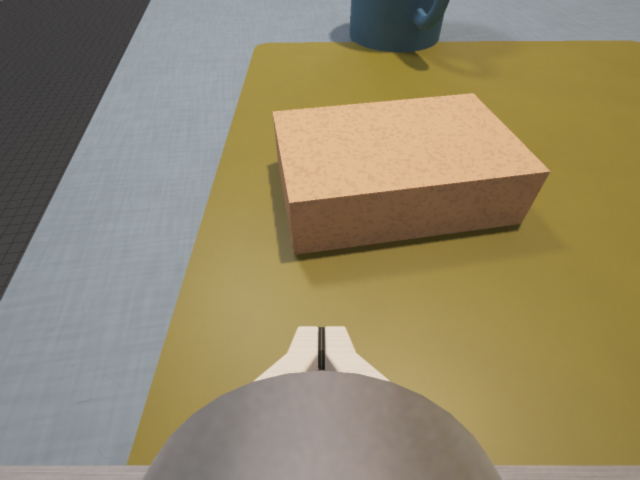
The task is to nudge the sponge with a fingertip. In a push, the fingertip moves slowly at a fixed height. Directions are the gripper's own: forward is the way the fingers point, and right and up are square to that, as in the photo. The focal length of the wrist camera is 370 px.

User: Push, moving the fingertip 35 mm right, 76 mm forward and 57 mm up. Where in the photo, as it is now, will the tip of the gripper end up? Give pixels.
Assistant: (391, 168)

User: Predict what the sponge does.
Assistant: It slides, and turns clockwise by about 10° (seen from above).

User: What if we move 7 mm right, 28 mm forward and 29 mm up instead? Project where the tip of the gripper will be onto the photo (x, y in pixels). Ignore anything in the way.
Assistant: (338, 239)
